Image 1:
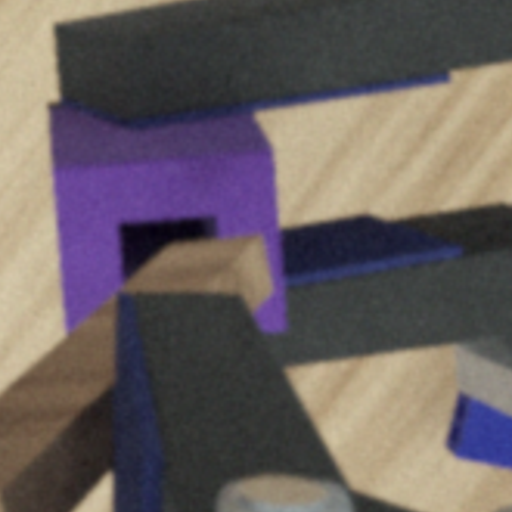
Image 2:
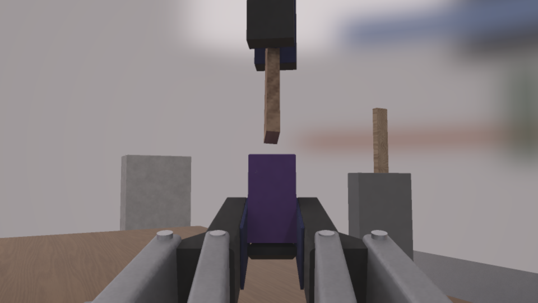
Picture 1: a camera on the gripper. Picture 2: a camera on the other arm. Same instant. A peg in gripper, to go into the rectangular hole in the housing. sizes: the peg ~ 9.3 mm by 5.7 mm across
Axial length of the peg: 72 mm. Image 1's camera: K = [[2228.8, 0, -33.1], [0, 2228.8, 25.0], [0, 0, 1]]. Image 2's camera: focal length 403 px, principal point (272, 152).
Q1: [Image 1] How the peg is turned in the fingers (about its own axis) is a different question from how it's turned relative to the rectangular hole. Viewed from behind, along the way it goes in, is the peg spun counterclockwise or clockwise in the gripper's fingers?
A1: counterclockwise

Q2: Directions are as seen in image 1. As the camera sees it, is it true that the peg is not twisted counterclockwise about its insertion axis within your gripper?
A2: No

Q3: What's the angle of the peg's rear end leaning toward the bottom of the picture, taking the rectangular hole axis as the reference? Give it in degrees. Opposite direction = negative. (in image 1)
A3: 1

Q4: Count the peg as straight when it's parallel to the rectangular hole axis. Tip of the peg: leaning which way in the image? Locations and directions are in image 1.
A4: Right

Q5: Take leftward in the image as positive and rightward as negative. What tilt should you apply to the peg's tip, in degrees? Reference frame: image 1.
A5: 20°

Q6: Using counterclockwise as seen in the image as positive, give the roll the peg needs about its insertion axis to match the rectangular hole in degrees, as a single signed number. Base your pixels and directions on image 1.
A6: -7

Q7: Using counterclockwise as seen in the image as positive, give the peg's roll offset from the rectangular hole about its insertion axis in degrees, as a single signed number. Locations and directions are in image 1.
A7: 7

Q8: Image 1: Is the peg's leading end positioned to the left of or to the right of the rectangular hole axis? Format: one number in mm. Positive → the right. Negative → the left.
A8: 4.4

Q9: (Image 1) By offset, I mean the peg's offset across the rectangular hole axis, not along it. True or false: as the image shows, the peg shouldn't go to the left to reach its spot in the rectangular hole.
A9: False

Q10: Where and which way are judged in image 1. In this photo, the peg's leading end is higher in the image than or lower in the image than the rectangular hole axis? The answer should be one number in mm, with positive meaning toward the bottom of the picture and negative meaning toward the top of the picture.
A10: -0.3

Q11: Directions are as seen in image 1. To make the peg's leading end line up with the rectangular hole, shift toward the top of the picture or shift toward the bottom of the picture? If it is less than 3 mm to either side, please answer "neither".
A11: neither
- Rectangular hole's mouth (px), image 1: (169, 249)
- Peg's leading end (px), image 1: (221, 267)
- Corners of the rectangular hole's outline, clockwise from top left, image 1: (117, 222), (217, 215), (221, 276), (122, 284)
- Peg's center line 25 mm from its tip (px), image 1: (146, 340)
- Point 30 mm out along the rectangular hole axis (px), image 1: (192, 331)
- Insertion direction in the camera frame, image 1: [0.02, -0.14, 0.99]
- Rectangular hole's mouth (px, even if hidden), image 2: (272, 159)
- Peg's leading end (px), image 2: (271, 137)
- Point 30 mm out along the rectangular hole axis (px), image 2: (272, 91)
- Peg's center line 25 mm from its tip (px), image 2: (272, 91)
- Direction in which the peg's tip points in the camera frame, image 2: [0.00, 0.85, -0.53]
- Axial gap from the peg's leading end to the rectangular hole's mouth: 8.3 mm
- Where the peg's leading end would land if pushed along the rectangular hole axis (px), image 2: (271, 157)
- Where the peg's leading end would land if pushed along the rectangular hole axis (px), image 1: (213, 247)

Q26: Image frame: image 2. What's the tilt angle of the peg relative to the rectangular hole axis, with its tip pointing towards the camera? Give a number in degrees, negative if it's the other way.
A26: 20
